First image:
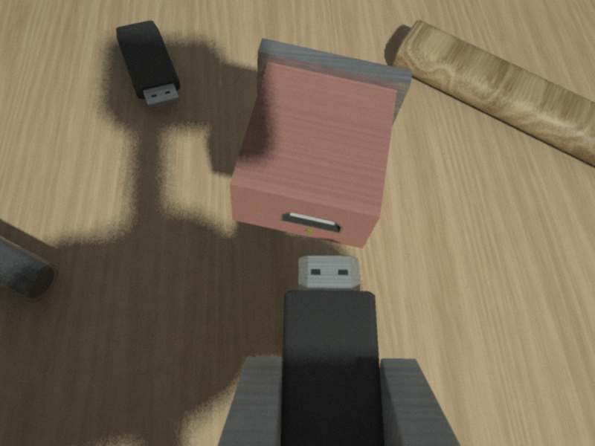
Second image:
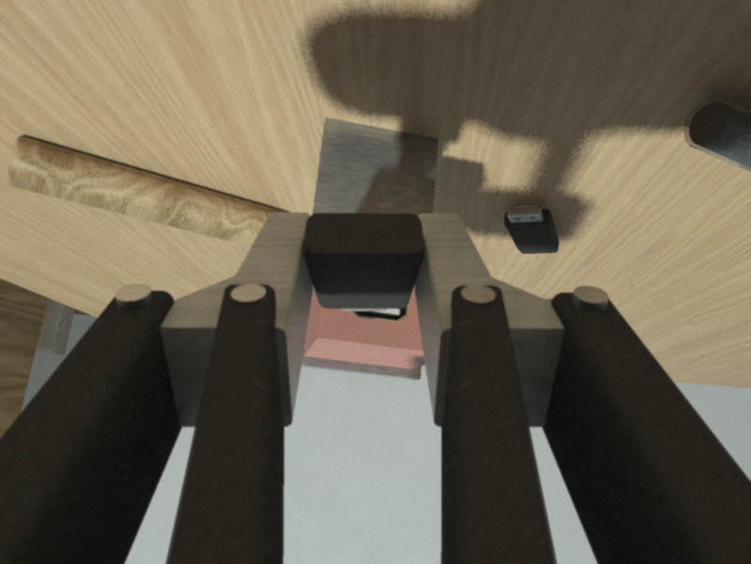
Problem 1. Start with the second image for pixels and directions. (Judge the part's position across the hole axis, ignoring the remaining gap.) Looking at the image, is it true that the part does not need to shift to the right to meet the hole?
No
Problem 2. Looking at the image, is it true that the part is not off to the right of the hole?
Yes
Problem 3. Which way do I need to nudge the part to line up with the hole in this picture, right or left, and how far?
Right, 5.6 mm
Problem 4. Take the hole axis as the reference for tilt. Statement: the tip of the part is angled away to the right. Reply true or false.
true
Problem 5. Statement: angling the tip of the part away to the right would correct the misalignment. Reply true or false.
false
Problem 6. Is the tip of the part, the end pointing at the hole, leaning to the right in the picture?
Yes
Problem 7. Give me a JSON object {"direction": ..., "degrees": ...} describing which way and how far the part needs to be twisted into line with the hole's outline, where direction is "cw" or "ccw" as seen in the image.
{"direction": "cw", "degrees": 5}
